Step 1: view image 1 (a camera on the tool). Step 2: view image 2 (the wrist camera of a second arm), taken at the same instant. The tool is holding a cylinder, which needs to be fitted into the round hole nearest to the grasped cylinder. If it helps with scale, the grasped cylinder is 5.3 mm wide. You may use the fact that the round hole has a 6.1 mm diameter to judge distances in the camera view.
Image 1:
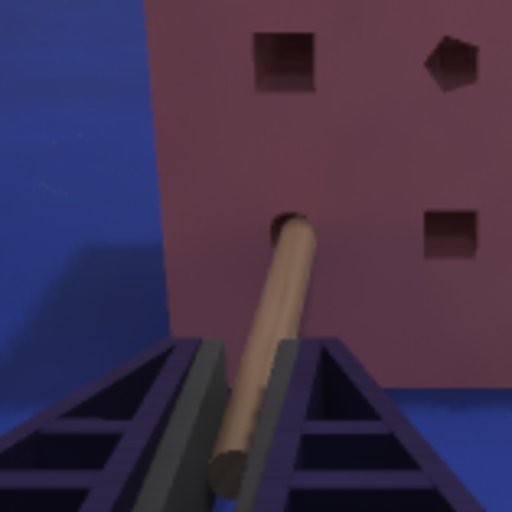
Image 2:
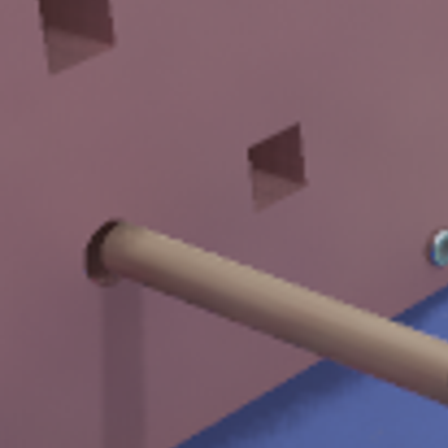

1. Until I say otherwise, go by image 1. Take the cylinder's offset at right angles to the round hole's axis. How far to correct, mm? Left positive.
1.2 mm
